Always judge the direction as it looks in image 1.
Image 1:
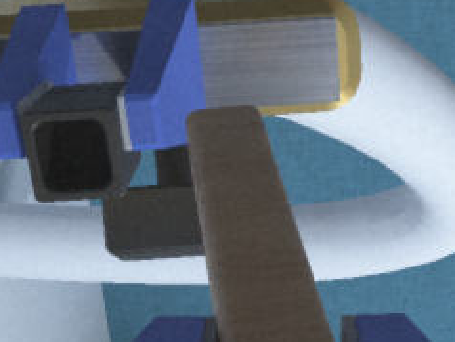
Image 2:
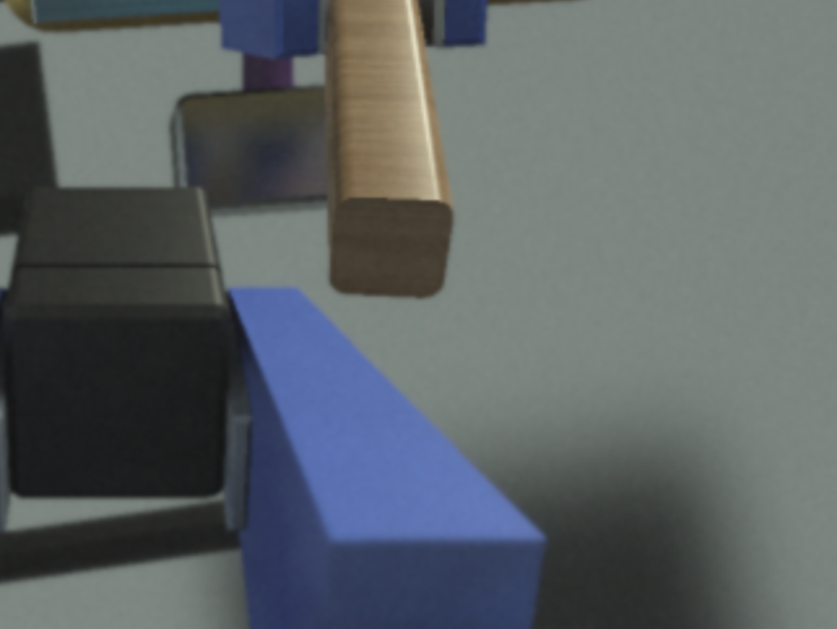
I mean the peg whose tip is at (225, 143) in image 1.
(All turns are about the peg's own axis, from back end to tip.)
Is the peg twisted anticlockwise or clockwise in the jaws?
Anticlockwise
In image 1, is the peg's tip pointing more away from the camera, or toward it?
Away
